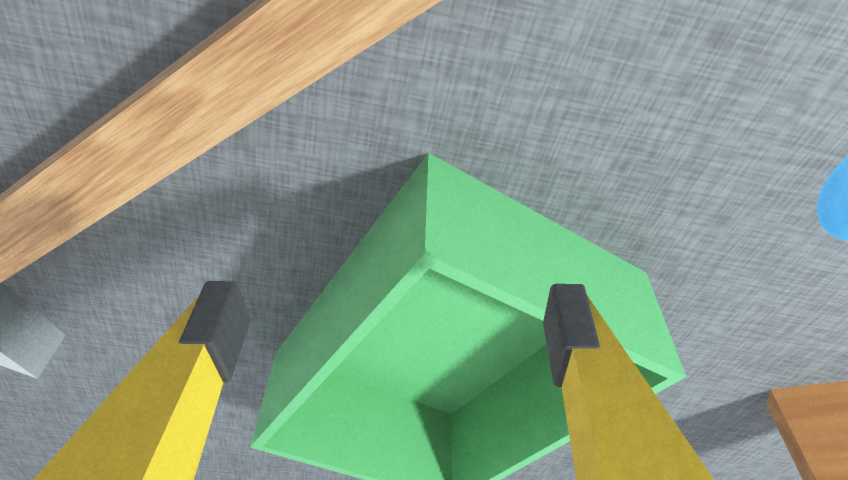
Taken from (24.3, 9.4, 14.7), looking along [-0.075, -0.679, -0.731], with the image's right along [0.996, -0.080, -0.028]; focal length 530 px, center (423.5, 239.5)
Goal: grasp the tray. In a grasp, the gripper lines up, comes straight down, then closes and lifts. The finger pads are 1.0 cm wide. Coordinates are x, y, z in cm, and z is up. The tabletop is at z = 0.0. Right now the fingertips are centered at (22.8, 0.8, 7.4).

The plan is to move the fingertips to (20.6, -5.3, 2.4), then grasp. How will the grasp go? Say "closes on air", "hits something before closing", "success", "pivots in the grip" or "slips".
success

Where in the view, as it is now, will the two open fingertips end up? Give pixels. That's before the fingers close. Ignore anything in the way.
(277, 306) and (453, 308)

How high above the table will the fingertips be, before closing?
2.4 cm
